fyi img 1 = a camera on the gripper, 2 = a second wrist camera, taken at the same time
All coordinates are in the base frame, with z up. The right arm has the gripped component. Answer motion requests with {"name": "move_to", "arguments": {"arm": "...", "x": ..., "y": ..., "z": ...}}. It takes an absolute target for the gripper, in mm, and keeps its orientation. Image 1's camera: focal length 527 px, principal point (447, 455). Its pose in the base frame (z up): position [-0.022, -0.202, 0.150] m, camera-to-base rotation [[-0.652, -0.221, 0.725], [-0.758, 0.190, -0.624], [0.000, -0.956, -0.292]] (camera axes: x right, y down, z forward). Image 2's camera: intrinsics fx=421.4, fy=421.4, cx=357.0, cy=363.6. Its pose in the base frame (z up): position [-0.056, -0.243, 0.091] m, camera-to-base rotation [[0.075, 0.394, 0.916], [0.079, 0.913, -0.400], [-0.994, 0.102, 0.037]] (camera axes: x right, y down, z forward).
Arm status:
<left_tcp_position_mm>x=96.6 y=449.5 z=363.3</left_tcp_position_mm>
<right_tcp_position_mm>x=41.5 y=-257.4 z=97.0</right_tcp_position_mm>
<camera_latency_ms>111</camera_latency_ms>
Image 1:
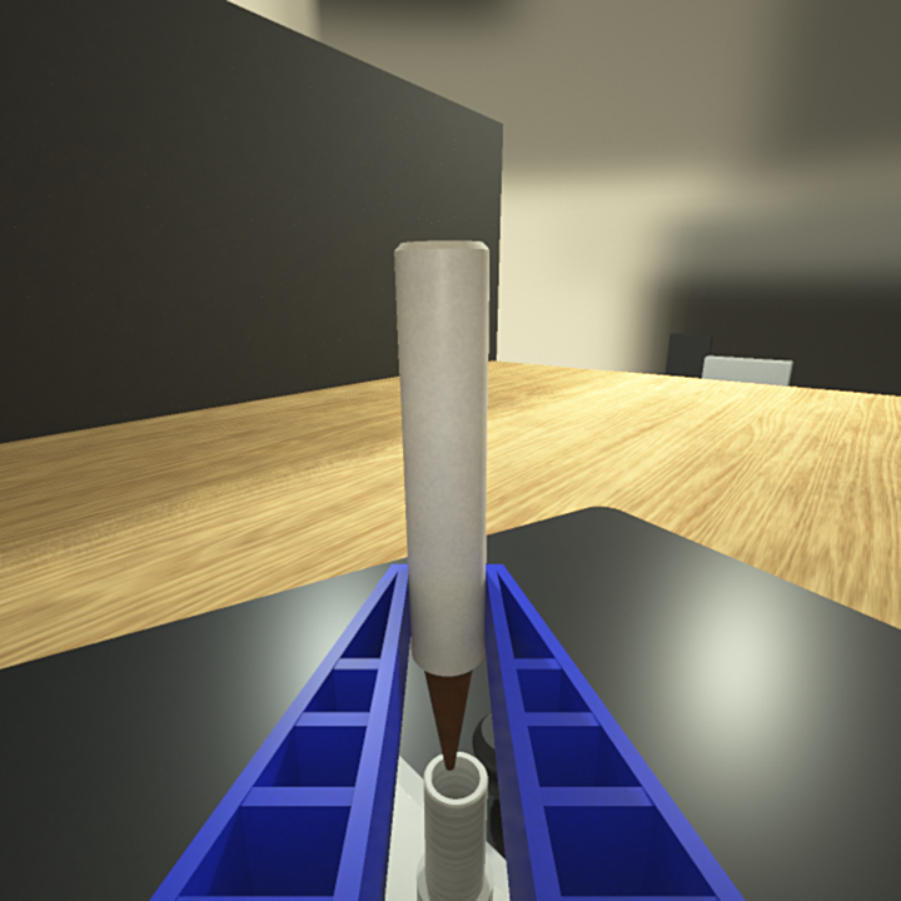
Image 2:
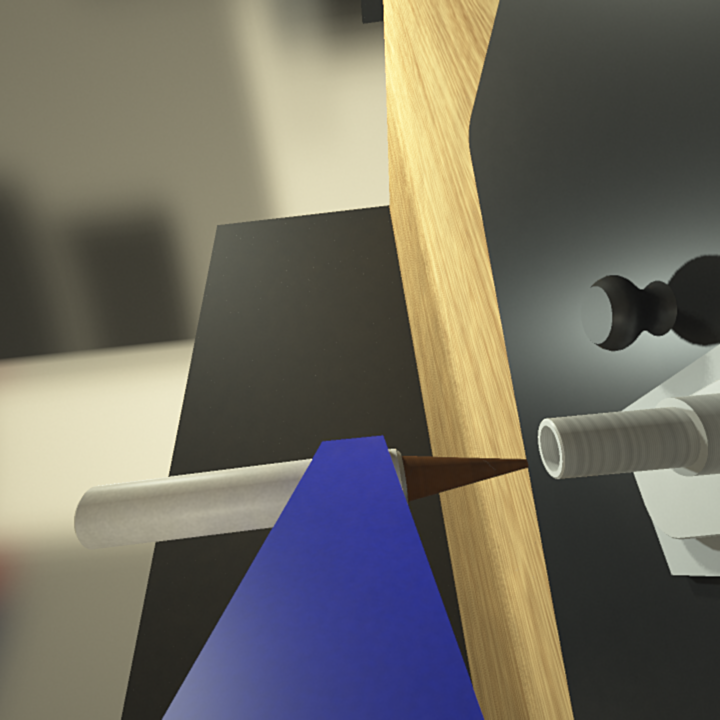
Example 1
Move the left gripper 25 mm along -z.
{"name": "move_to", "arguments": {"arm": "left", "x": 96.6, "y": 449.5, "z": 338.3}}
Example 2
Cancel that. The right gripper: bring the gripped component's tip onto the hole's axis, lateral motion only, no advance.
{"name": "move_to", "arguments": {"arm": "right", "x": 43.2, "y": -260.5, "z": 97.0}}
